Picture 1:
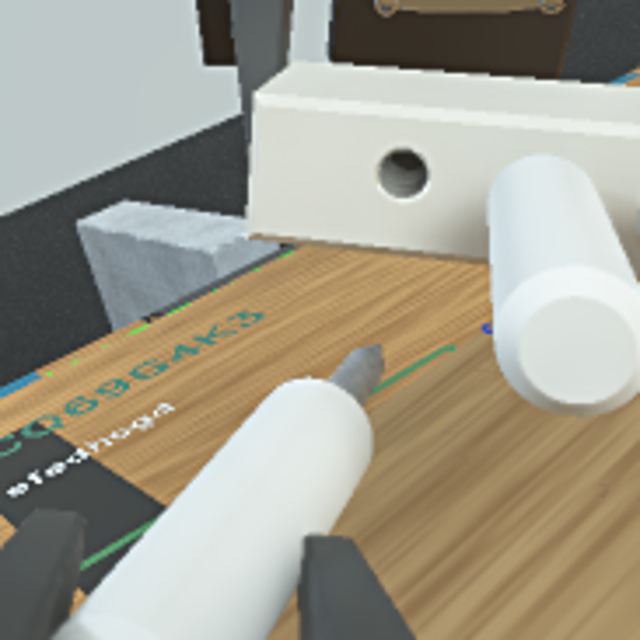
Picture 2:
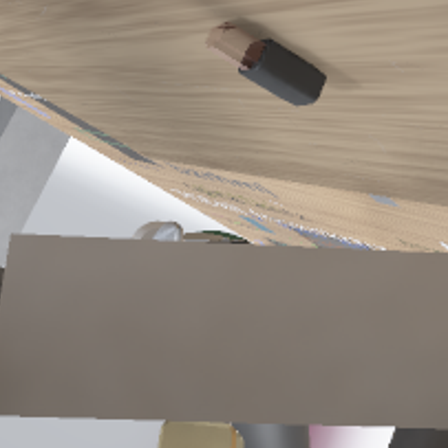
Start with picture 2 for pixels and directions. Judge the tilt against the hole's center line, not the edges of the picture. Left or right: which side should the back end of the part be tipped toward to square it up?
Right
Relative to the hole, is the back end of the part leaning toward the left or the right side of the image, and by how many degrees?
Toward the left side, 9 degrees
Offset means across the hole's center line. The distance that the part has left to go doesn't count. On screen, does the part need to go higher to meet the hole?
No
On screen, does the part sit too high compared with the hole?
Yes
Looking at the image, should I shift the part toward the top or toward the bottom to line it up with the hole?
Shift it toward the bottom of the image.
